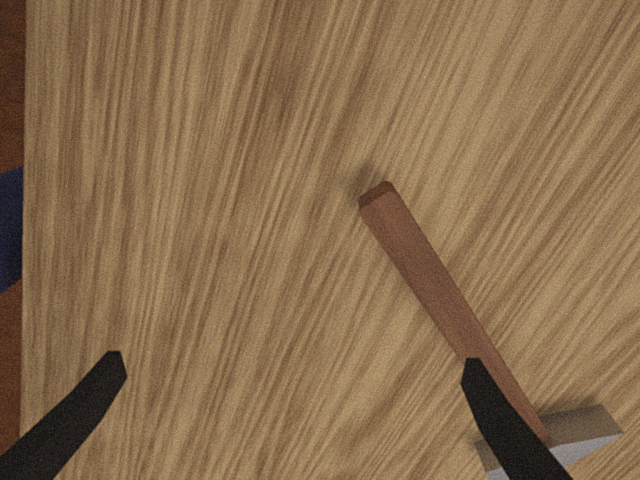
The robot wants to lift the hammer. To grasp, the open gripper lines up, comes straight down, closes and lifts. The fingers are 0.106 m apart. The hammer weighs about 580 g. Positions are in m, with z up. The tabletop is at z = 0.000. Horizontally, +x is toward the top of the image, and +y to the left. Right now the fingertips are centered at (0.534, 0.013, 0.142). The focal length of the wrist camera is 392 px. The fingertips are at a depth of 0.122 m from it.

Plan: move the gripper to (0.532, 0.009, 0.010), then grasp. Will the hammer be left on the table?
Yes

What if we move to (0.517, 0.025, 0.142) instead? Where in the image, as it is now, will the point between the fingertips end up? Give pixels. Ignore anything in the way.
(256, 407)

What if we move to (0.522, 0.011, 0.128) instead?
(300, 365)
